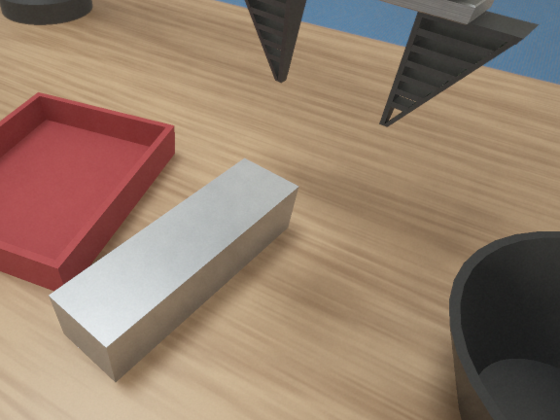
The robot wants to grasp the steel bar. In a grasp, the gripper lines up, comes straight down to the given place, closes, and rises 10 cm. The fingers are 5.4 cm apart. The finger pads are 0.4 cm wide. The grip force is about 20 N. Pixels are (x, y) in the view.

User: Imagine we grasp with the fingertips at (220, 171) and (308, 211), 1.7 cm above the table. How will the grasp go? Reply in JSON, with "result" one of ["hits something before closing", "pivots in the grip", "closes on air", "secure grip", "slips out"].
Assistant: {"result": "pivots in the grip"}
